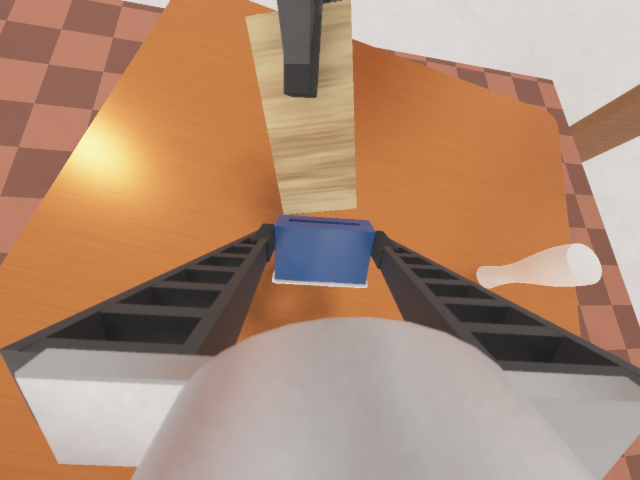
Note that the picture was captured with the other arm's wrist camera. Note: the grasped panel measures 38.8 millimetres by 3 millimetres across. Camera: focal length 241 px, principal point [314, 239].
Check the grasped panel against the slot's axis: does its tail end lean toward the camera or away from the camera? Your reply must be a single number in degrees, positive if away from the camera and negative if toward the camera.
-6.0

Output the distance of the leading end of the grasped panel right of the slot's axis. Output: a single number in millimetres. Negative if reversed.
-3

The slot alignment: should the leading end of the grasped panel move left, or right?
right

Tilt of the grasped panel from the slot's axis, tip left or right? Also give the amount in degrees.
right, 9.9 deg

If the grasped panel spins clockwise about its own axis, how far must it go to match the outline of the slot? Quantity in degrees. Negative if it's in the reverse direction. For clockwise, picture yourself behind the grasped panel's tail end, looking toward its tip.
-1.8

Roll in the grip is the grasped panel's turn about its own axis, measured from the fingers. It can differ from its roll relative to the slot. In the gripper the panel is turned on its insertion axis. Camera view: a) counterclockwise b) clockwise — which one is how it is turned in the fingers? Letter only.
a
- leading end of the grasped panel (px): [319, 210]
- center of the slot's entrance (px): [324, 222]
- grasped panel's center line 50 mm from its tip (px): [308, 104]
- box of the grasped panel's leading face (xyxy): [283, 206, 356, 215]
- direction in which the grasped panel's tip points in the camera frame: [0.11, 0.86, 0.50]
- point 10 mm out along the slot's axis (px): [326, 204]
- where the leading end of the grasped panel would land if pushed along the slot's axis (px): [318, 222]
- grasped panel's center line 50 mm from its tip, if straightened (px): [328, 104]
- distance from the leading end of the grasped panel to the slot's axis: 3 mm
